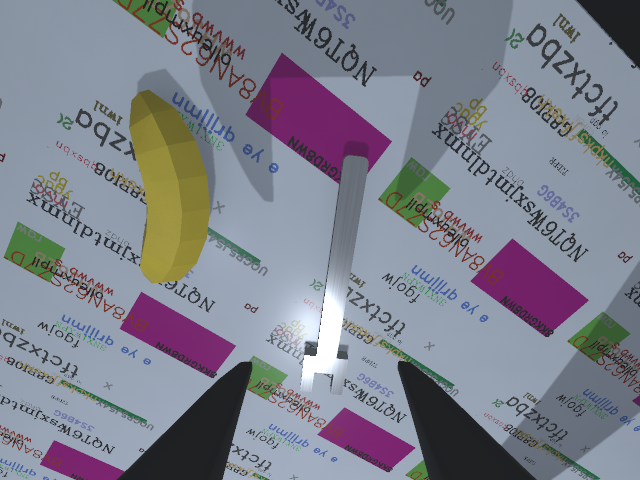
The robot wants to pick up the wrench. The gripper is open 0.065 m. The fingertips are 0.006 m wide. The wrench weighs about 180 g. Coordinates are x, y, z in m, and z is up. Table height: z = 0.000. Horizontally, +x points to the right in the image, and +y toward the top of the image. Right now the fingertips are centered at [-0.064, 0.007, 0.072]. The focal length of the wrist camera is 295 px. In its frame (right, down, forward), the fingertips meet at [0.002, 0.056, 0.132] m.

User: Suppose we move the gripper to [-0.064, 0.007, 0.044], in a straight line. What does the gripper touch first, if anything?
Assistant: Nothing

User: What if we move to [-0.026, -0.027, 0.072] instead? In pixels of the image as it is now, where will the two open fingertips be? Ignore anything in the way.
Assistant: [334, 423] and [469, 423]

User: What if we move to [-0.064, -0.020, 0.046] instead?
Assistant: [266, 372] and [382, 372]

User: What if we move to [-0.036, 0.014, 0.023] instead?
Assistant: [316, 296] and [426, 296]

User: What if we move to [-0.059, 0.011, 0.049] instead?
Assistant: [270, 327] and [396, 327]

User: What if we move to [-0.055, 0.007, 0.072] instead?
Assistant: [271, 365] and [416, 365]

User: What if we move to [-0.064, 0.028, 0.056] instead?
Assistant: [256, 306] and [393, 305]
